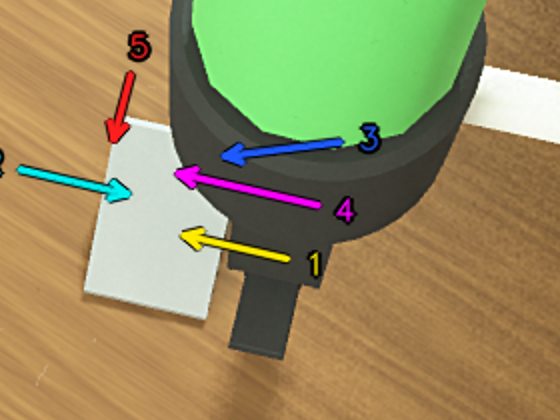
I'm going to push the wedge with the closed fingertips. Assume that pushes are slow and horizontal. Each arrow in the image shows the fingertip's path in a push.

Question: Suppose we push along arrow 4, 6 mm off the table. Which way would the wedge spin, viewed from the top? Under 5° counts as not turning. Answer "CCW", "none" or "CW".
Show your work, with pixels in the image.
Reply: The push goes from (318, 205) to (179, 173).
In the image, it goes mostly left.
The center of mass is at (167, 204). Projected to the push's height, it's at (167, 210).
The push's line passes above the center of mass.
Pushing left, above the center of mass, turns it counterclockwise.
Answer: CCW
